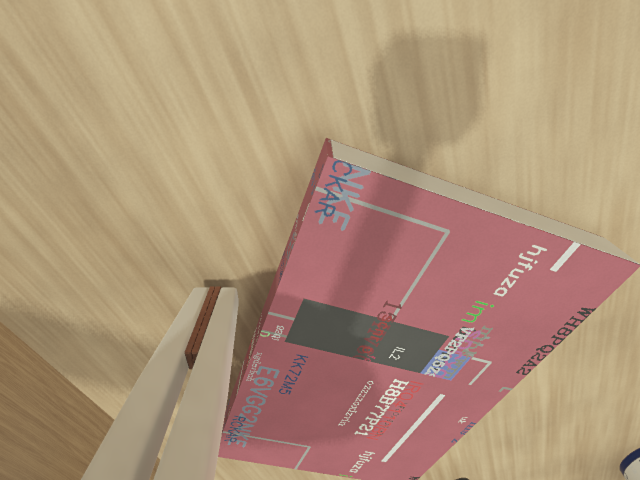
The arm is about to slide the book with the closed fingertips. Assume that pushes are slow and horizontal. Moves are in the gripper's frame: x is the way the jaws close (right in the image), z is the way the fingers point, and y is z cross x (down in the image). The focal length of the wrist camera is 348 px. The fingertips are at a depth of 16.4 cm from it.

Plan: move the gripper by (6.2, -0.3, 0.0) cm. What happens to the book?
It slides, and turns clockwise by about 20° (seen from above).

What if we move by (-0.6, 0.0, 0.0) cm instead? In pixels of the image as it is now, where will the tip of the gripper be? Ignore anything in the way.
(203, 293)
